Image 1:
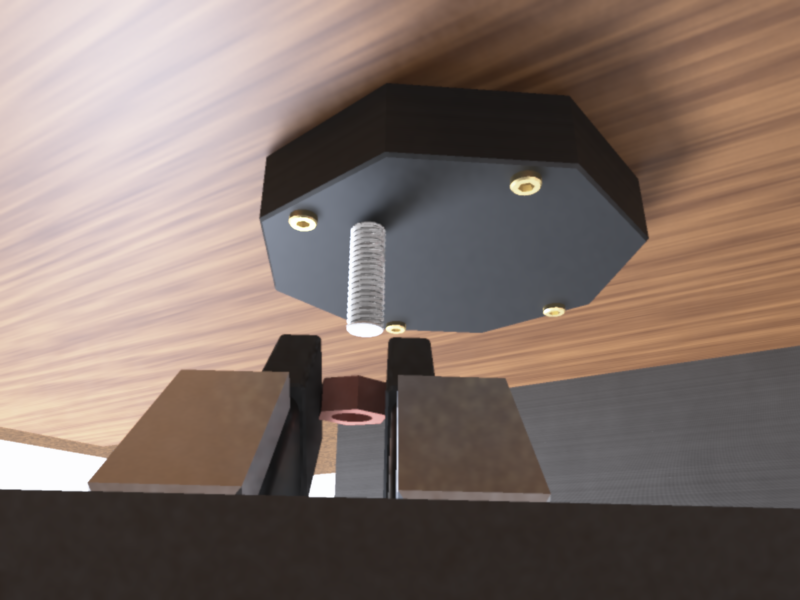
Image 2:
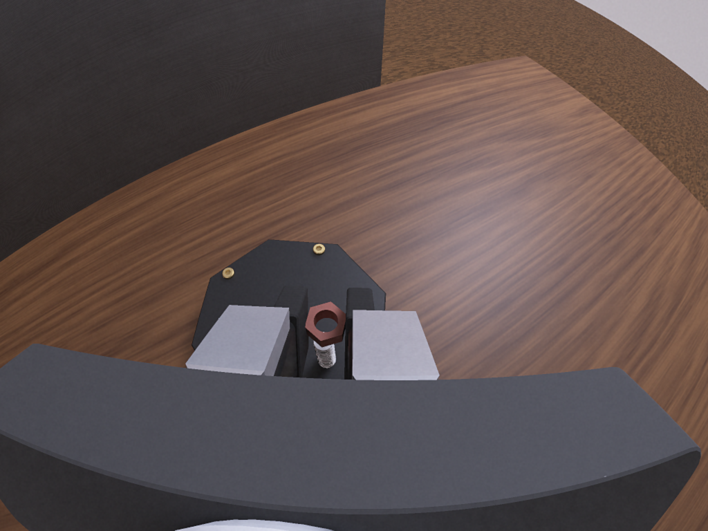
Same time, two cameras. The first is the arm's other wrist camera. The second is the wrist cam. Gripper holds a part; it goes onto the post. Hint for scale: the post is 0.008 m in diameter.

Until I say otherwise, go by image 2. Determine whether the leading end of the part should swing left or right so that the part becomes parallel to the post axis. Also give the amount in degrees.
Right, 1 degree

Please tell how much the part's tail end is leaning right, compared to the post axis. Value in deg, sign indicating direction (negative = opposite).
+1

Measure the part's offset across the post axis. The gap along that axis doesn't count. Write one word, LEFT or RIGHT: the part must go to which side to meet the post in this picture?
LEFT

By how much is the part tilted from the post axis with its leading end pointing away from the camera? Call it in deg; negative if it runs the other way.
-1
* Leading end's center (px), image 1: [353, 384]
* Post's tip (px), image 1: [365, 330]
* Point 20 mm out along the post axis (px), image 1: [362, 424]
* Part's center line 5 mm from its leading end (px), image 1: [352, 408]
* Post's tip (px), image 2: [323, 341]
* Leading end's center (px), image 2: [326, 328]
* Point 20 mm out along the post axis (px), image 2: [319, 320]
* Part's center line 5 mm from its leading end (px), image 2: [326, 322]
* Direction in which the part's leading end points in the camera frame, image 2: [-0.02, 0.53, 0.84]
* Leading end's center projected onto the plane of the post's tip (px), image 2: [328, 339]
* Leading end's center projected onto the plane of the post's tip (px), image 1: [355, 331]
